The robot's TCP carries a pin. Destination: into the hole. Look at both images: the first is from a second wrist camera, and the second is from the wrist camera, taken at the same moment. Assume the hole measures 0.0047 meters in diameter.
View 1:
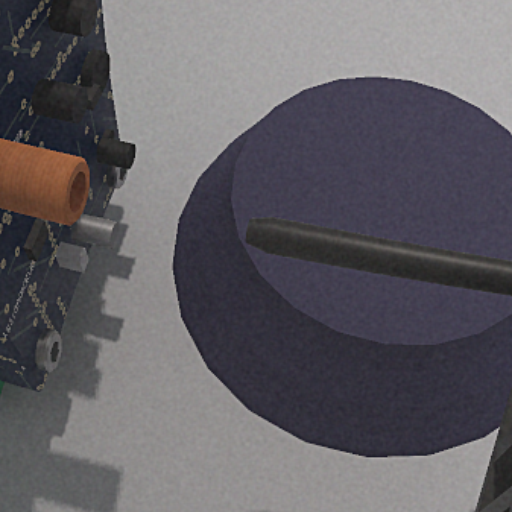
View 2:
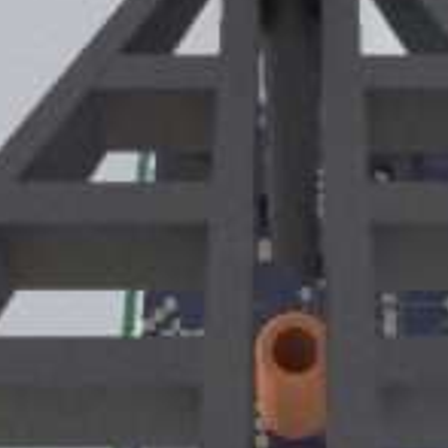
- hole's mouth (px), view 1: (77, 192)
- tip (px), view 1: (248, 230)
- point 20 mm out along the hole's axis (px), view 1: (237, 227)
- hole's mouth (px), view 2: (295, 350)
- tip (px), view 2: (294, 258)
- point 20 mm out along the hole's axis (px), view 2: (296, 262)
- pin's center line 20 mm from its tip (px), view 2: (292, 141)
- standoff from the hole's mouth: 0.0213 m
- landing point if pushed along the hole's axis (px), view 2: (293, 352)
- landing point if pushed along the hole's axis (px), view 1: (76, 192)
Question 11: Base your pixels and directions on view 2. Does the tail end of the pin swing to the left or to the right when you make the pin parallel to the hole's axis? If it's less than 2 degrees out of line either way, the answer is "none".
none
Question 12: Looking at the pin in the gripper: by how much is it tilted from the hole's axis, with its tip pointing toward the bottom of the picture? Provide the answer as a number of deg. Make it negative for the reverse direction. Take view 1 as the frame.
1
